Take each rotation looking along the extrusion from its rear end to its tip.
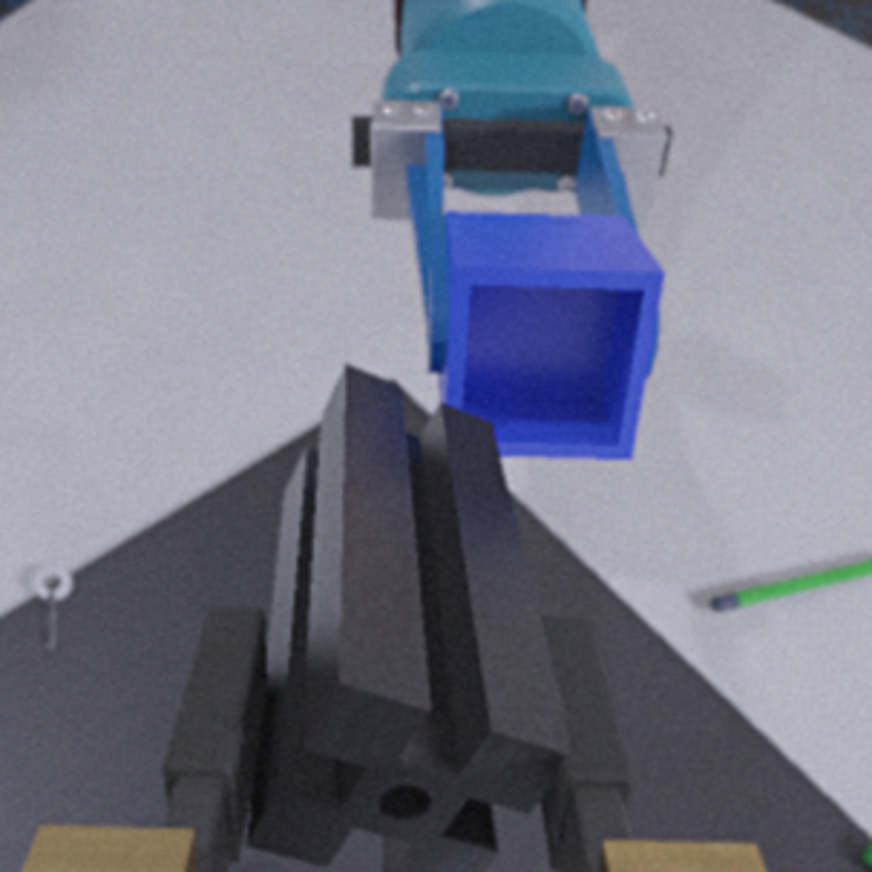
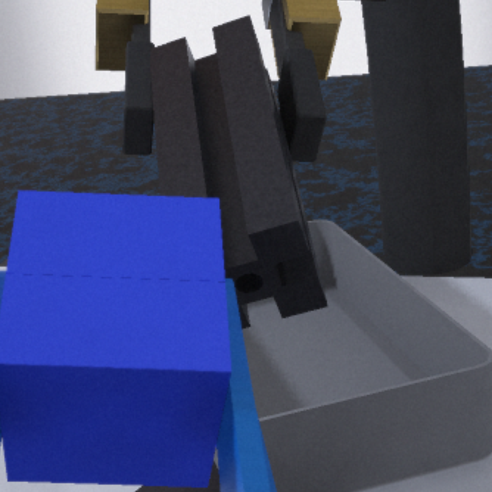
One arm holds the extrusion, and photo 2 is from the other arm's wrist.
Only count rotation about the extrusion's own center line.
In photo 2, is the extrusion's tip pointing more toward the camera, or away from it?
toward

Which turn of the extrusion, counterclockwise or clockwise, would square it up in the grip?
counterclockwise
